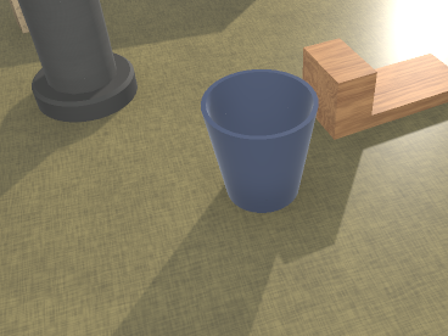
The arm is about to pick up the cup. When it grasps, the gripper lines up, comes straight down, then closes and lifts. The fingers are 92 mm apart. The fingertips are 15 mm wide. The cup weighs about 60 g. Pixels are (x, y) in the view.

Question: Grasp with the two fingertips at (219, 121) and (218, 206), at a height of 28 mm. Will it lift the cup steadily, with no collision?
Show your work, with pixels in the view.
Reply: Way in: clear.
The fingers overlap it by 53 mm from their tips.
They meet a corner or a slope.
That's too steep for friction to hold.
Answer: No.
